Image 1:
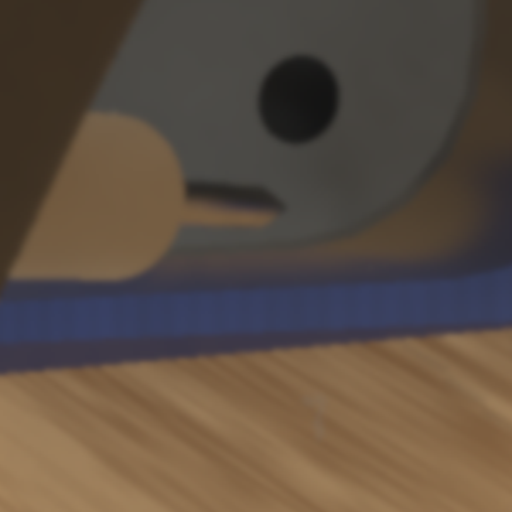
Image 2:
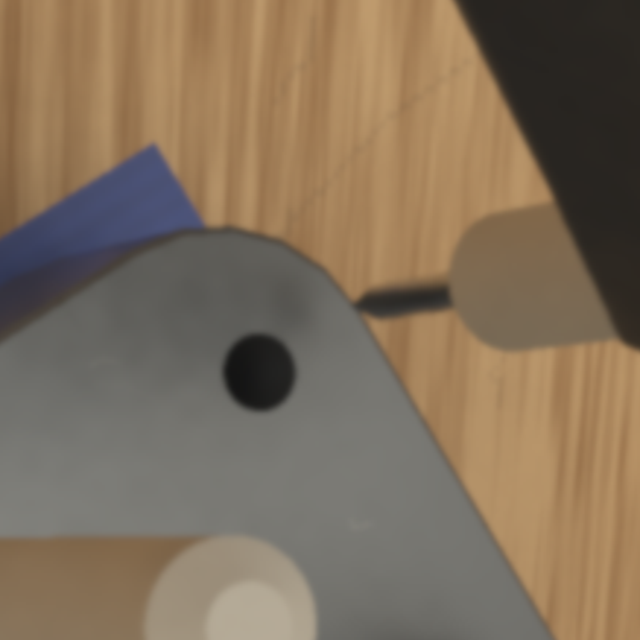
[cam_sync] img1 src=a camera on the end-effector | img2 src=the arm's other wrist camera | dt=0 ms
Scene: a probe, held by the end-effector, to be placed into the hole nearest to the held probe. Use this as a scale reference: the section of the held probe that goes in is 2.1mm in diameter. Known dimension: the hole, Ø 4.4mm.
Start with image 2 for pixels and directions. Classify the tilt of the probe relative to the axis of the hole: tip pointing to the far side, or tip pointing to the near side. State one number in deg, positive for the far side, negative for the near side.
-4
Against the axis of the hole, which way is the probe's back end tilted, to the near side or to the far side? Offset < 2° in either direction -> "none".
far side
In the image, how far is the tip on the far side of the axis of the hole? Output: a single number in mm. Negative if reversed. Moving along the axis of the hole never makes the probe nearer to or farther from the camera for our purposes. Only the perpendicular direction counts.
4.9
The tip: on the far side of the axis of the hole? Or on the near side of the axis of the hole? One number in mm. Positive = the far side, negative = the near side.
4.9
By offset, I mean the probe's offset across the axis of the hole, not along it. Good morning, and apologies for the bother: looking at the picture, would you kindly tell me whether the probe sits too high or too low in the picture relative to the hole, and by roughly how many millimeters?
Too high, by 2.9 mm
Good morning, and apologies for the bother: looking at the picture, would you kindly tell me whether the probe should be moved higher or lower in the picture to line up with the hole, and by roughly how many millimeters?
Lower, by 2.9 mm
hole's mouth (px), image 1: (298, 99)
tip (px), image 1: (284, 208)
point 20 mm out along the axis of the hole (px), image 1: (102, 45)
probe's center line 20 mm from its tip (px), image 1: (70, 194)
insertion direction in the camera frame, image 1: [0.55, 0.05, 0.84]
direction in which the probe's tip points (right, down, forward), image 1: [0.57, -0.01, 0.82]
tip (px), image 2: (354, 305)
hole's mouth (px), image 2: (259, 372)
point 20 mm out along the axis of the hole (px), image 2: (418, 352)
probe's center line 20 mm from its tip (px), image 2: (547, 275)
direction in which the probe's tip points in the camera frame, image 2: [-0.60, 0.05, 0.80]
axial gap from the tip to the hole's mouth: 3.0 mm
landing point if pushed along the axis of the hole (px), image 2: (331, 309)
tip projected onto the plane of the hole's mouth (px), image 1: (311, 213)
